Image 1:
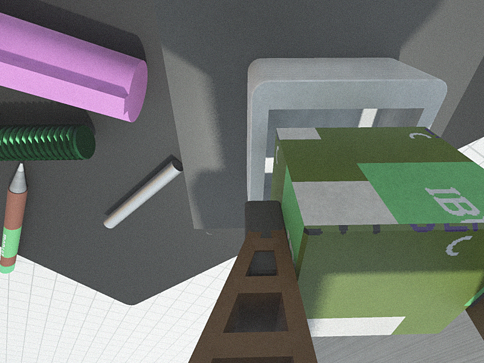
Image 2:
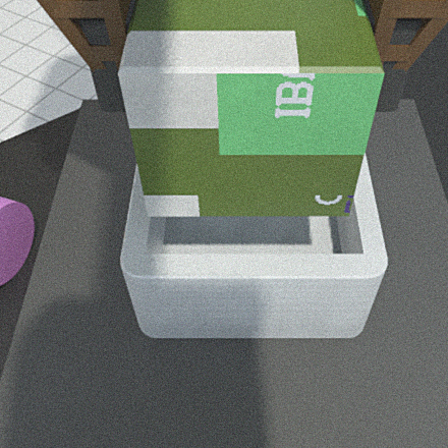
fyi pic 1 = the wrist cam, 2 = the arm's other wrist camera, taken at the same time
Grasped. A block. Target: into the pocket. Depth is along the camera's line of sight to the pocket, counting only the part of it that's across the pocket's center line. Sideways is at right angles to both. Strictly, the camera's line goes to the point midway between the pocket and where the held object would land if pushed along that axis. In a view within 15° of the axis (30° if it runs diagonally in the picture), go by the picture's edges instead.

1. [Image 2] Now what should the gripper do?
It's lined up and straight, so guide it straight in.
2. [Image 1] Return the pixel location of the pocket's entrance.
(330, 172)
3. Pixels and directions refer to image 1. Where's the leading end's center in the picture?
(333, 184)
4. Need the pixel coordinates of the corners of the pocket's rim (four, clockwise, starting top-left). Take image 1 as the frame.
(268, 109), (424, 108), (374, 218), (261, 220)
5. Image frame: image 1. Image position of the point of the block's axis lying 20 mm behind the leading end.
(356, 229)
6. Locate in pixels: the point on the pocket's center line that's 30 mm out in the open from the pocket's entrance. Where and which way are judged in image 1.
(363, 236)
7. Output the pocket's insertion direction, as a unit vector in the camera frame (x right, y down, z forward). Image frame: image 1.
[-0.02, -0.61, 0.80]
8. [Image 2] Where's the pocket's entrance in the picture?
(252, 173)
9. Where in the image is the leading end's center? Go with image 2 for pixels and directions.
(247, 148)
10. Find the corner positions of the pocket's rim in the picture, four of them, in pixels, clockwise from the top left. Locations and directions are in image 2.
(165, 110), (338, 110), (363, 254), (145, 254)
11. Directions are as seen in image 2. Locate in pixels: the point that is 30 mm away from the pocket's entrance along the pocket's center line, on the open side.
(255, 77)
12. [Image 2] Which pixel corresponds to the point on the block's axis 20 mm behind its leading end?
(248, 81)
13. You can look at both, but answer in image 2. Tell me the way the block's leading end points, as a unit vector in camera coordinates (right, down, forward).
[0.00, 0.65, 0.76]
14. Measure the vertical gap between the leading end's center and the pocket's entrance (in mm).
8.2
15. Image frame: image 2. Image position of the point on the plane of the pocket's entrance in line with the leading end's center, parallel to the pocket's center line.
(247, 171)
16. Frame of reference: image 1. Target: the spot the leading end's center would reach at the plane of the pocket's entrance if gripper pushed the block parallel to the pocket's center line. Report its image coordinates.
(327, 171)
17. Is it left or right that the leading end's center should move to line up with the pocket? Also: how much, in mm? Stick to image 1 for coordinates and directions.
0.8 mm right
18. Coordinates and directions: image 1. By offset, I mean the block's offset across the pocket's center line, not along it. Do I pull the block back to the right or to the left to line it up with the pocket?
right
